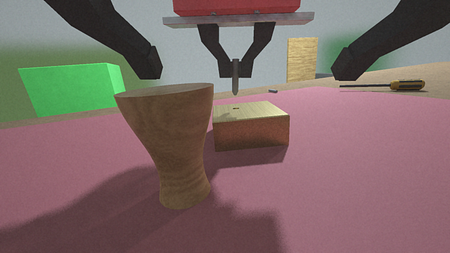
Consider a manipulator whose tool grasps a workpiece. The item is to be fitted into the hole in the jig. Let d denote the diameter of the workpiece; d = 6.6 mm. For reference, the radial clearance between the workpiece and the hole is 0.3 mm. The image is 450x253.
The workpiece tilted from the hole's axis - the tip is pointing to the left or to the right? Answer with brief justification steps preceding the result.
Tip at (235, 95)
30 mm back along its center line: (235, 64)
If it were straight, that would be at (233, 64)
The difference has a component of 2.4 px to the right
At about 1.03 px/mm, that's 2.4 / 1.03 = 2.3 mm
Its rear end leans asin(2.3 / 30) = 4° that way, so its tip points to the left
=> Left
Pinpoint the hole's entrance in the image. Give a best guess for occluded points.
(235, 108)
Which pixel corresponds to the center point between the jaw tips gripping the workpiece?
(235, 77)
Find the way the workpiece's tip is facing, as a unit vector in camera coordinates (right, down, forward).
[0.01, 0.89, 0.45]
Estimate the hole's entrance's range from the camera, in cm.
19.4 cm
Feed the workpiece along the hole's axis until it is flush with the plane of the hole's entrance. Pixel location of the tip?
(235, 108)
